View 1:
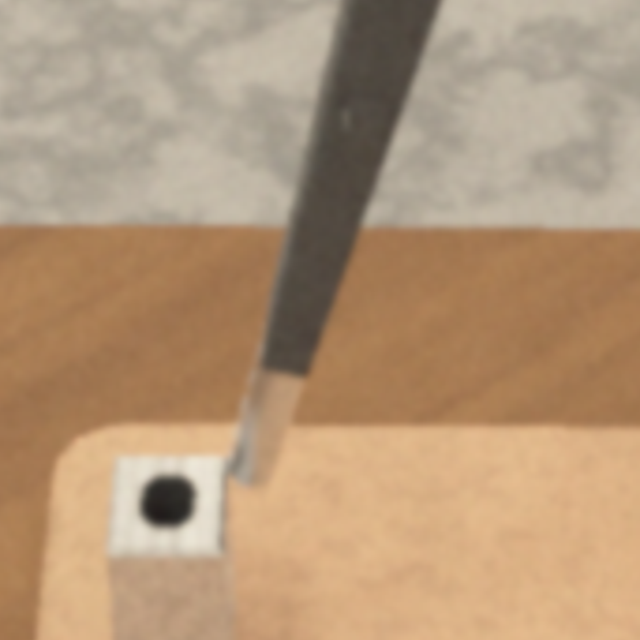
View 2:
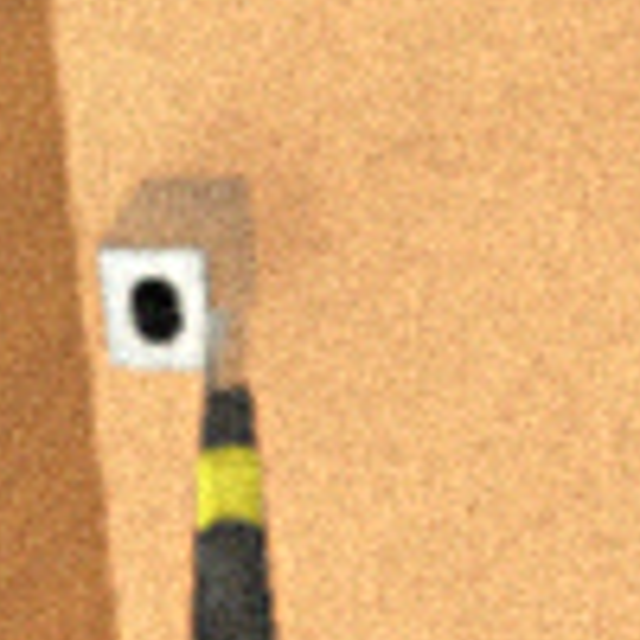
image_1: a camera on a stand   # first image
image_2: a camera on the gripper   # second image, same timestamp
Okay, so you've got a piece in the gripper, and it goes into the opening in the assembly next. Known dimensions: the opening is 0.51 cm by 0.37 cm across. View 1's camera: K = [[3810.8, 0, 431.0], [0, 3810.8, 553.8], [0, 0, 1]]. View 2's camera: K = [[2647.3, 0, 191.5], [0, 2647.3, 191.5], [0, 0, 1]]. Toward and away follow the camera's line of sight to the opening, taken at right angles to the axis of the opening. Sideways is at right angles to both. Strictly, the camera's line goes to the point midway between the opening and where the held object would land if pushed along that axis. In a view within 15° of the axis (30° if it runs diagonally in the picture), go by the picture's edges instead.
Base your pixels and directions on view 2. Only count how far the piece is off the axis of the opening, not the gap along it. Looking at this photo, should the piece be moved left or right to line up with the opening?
It should be moved left.
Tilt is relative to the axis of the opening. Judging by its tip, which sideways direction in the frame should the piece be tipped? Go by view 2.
Right
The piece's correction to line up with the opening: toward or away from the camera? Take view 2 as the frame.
Away
